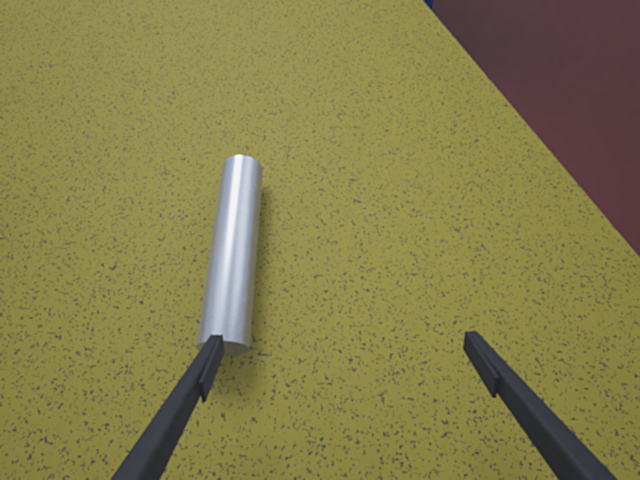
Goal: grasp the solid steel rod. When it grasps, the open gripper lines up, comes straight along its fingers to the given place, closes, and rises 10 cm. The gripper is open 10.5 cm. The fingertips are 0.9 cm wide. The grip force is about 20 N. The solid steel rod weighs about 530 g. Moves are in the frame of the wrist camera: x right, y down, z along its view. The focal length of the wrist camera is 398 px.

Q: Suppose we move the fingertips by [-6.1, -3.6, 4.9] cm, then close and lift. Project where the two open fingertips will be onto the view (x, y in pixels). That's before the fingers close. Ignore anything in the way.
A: [136, 256] and [323, 253]

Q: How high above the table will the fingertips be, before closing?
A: 2.1 cm

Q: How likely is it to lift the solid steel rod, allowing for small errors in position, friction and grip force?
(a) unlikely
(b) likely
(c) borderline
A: c

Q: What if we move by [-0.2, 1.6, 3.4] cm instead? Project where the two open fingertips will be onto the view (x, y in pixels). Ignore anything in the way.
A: [236, 357] and [437, 355]

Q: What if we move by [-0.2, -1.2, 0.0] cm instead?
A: [220, 315] and [459, 312]
